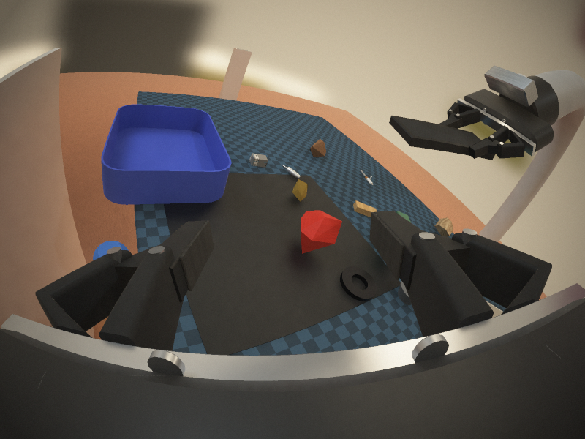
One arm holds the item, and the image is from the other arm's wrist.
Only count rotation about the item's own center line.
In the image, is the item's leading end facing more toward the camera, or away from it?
Toward

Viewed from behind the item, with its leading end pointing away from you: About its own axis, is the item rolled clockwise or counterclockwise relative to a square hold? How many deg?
5° counterclockwise

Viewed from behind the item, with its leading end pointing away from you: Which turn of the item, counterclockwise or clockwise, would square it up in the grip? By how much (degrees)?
5° clockwise
